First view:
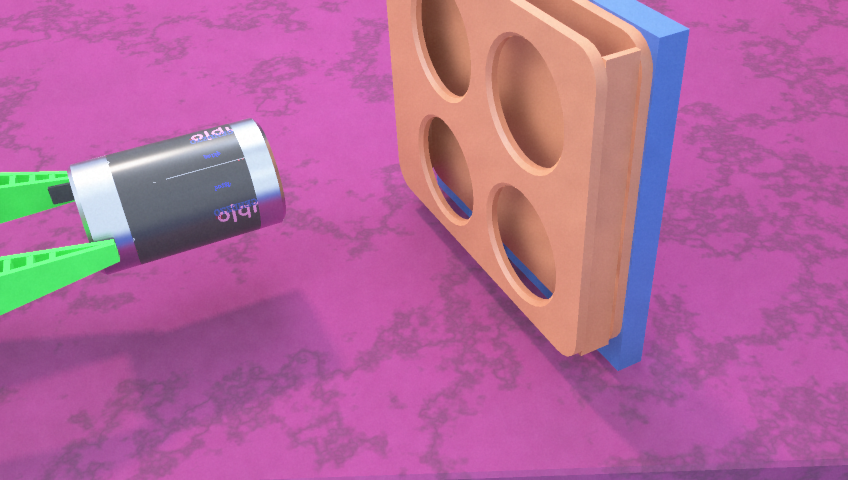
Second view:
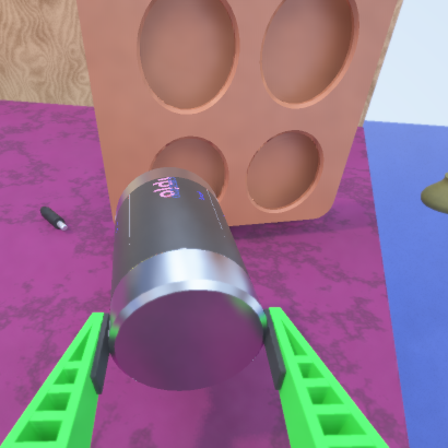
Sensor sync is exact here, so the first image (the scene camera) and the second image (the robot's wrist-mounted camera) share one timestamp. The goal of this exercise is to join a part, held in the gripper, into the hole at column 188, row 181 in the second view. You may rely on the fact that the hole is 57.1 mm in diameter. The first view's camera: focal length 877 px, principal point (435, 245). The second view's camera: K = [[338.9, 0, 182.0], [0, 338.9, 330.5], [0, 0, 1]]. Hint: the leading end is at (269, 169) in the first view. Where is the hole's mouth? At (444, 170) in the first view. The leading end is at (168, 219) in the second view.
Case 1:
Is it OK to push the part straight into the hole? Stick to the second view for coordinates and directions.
Not yet. Tilt the part's back end 2° right, pivoting on its leading end. Shift the part 19.1 mm right and 22.7 mm farther from the camera. Then slide it straight in.
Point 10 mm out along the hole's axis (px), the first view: (427, 176)
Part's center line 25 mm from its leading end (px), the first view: (220, 183)
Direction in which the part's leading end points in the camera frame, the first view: [0.90, -0.30, 0.31]
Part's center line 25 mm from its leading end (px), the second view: (172, 245)
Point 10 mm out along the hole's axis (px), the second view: (190, 187)
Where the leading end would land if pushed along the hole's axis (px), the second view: (153, 161)
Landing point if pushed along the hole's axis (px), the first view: (421, 123)
